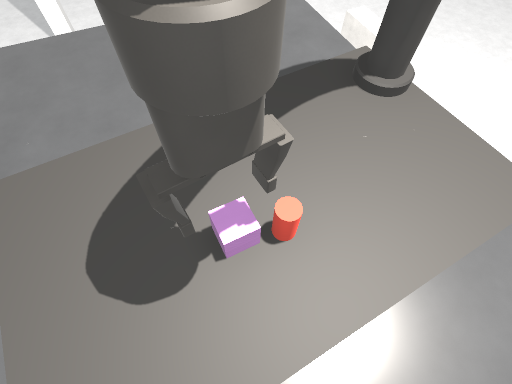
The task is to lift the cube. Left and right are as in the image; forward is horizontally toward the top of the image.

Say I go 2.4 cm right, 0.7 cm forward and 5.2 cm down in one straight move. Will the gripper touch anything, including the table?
Yes
